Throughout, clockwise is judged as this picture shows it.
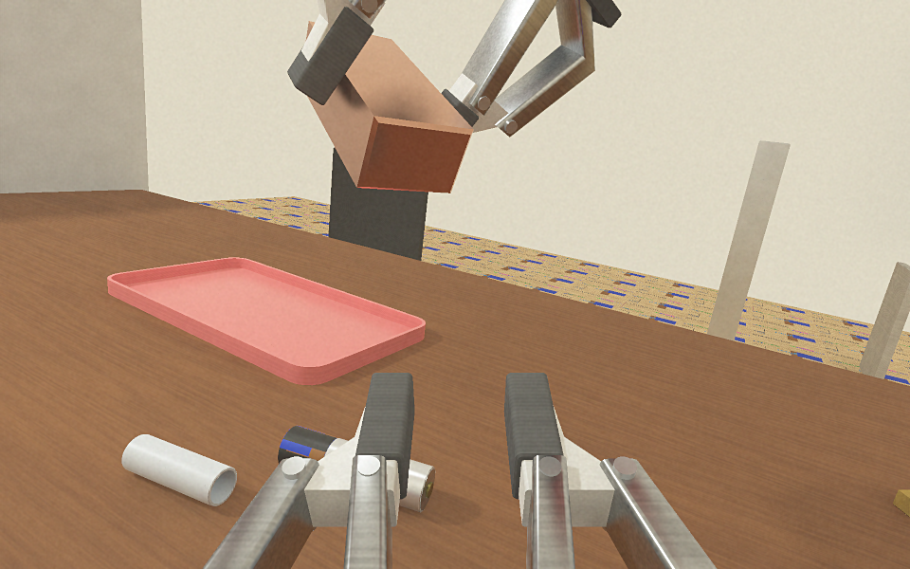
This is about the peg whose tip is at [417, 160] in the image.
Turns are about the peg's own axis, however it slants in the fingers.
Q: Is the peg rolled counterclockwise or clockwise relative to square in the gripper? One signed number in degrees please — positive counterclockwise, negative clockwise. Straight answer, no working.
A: 24.7

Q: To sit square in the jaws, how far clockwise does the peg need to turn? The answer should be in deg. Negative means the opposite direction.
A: 24.7
